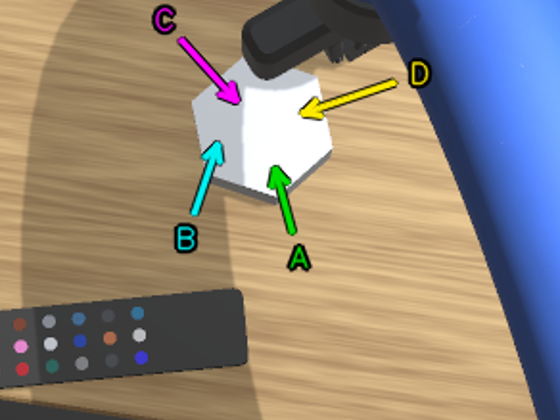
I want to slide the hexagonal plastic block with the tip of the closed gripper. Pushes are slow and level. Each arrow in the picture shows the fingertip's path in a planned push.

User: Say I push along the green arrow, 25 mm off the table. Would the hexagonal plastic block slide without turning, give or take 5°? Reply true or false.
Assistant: true
